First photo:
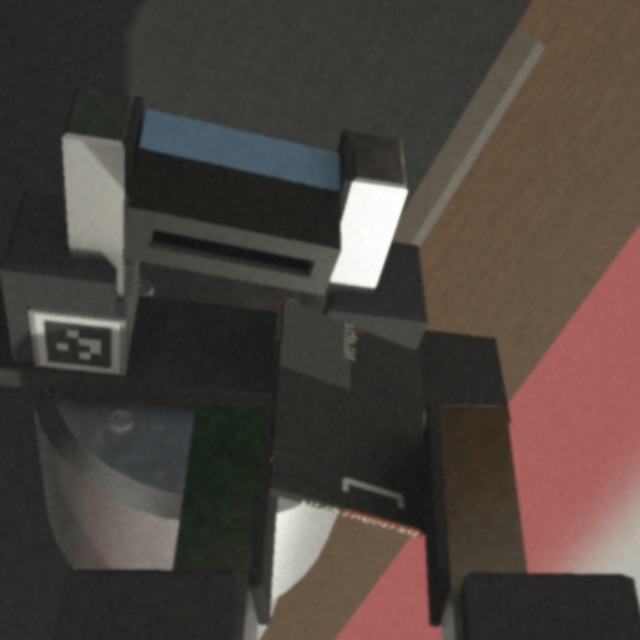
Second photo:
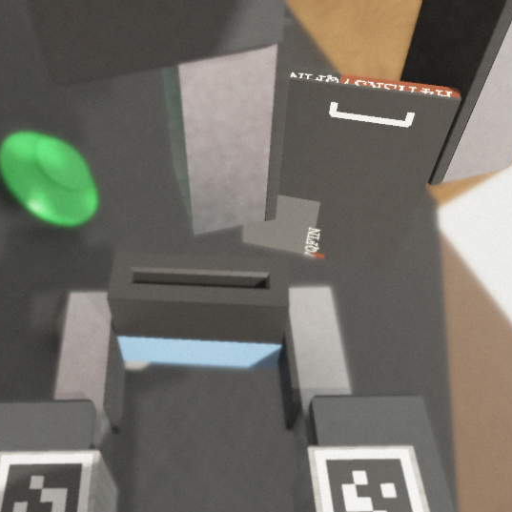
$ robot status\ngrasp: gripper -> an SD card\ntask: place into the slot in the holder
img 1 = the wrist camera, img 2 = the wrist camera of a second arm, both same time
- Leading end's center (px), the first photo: [351, 329]
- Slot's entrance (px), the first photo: [232, 254]
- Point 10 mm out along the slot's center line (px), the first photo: [228, 301]
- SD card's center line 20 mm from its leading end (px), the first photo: [350, 437]
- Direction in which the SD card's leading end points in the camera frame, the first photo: [0.01, -0.80, 0.60]
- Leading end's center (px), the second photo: [315, 252]
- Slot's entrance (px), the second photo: [198, 278]
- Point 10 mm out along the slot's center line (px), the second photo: [197, 242]
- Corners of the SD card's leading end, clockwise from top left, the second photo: [245, 233], [392, 262], [391, 272], [242, 243]
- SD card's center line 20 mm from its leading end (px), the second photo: [334, 159]
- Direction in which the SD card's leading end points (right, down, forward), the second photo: [0.07, 0.57, 0.82]
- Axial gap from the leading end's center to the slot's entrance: 10.1 mm
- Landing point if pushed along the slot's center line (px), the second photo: [306, 288]
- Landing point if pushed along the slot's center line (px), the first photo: [349, 282]

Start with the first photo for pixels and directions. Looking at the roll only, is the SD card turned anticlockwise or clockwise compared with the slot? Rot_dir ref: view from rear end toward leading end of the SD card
Clockwise

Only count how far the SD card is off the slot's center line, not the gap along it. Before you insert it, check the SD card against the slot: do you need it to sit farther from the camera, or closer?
Closer

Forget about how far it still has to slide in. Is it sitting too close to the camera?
No

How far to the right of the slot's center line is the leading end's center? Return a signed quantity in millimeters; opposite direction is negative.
18.6

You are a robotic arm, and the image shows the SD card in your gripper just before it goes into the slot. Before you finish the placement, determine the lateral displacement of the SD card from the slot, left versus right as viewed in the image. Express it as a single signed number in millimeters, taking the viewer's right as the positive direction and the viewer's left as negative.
+18.6 mm

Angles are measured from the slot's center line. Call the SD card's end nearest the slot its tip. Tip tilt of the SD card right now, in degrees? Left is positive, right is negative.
-2°

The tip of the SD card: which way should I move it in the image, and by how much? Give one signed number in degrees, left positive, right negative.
2°

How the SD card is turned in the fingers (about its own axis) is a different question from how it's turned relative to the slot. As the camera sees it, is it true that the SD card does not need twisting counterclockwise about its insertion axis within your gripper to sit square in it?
No

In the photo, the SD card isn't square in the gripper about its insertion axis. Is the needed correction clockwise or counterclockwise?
Counterclockwise
